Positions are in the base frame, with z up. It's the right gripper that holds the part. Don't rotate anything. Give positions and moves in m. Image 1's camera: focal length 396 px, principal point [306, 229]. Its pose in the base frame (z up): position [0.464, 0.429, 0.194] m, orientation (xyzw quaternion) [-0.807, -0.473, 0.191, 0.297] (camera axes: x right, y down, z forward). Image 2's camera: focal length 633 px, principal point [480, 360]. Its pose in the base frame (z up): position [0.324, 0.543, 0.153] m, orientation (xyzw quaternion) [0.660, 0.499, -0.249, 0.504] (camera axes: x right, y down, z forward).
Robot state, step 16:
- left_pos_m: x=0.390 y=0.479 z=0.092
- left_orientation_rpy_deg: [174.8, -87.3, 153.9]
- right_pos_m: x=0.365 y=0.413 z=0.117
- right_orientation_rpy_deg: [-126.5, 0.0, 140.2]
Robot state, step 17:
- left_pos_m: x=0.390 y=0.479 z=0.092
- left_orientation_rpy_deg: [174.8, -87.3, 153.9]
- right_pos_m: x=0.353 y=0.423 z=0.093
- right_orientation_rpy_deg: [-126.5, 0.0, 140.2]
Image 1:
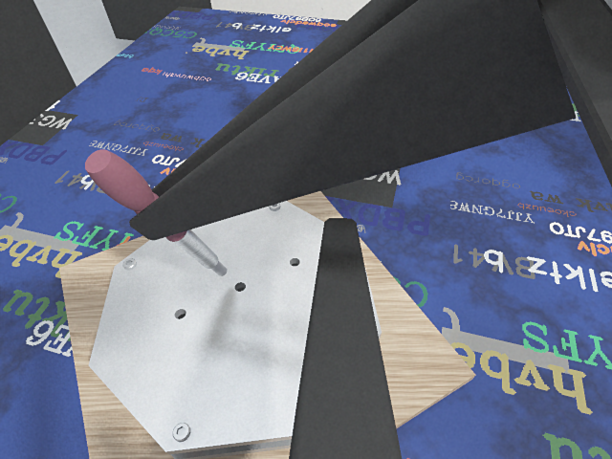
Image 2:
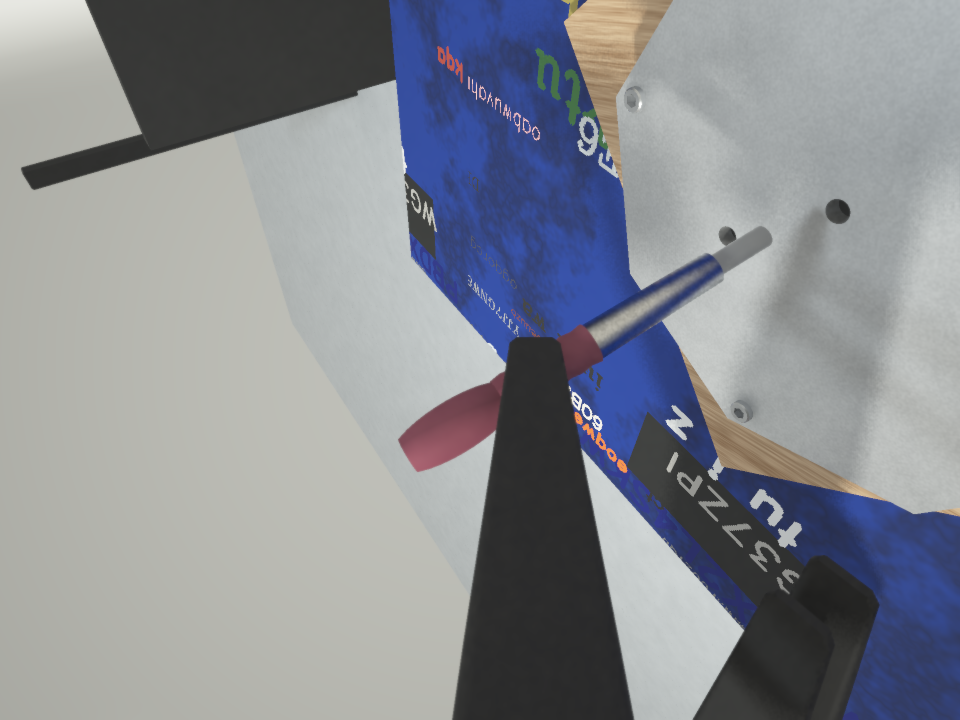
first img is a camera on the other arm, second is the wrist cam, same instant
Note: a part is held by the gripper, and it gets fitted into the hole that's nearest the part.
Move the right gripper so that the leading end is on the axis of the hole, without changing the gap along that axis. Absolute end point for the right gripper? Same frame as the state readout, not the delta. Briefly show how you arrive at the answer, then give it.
Now at x=0.353 y=0.423 z=0.093
Move by x=0.001 y=0.006 z=0.000
x: 0.353 + 0.001 = 0.354
y: 0.423 + 0.006 = 0.429
z: 0.093 + 0.000 = 0.093
Answer: x=0.354 y=0.429 z=0.093

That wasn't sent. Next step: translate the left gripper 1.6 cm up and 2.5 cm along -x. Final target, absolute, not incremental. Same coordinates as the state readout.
x=0.365 y=0.479 z=0.108

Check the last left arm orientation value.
[174.8, -87.3, 153.9]

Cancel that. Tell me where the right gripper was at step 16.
x=0.365 y=0.413 z=0.117
